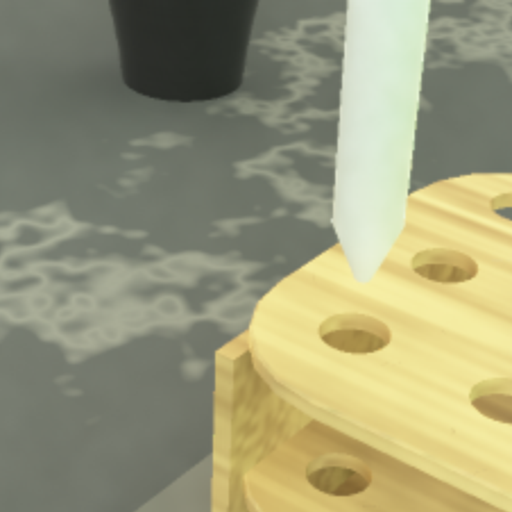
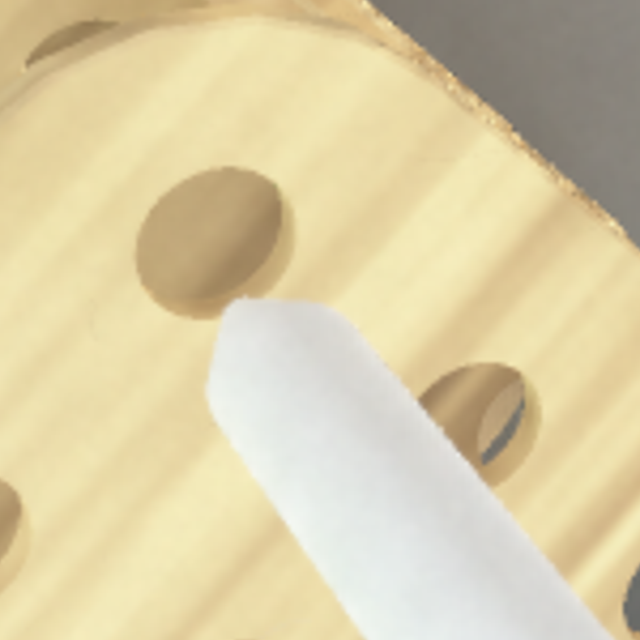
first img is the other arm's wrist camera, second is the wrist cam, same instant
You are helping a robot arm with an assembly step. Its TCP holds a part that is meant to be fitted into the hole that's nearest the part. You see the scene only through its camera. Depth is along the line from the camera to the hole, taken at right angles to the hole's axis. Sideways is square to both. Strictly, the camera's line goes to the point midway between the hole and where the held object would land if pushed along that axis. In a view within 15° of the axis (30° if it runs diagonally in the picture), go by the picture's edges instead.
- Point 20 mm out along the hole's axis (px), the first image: (371, 190)
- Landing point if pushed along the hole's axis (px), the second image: (186, 245)
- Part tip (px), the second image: (242, 315)
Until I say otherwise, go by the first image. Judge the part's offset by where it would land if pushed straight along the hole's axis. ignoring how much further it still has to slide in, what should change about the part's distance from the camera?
make it farther
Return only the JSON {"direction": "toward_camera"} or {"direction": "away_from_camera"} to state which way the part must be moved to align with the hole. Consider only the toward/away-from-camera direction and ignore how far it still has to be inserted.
{"direction": "away_from_camera"}
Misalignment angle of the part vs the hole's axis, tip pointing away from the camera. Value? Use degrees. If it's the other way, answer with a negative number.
+2
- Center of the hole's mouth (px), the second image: (217, 244)
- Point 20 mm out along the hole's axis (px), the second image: (348, 403)
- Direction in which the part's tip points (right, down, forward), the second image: [-0.48, -0.37, 0.80]
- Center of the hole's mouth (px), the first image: (354, 333)
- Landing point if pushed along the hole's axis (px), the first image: (355, 340)
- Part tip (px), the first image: (362, 278)
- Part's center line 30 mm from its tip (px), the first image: (385, 37)
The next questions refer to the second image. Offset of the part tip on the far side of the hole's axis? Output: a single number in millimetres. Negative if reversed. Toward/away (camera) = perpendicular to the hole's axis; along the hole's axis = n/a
-1.2
